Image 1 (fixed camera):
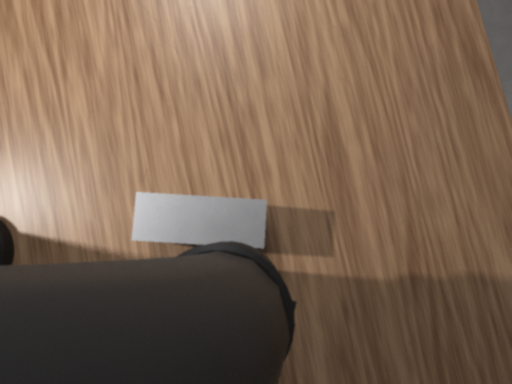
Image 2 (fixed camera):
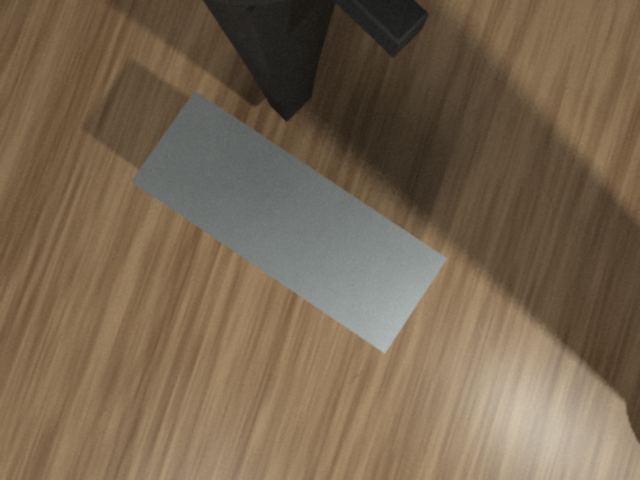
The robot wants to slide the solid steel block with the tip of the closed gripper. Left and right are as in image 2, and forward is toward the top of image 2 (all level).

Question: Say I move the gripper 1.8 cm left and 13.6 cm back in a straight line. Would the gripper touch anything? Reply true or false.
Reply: true
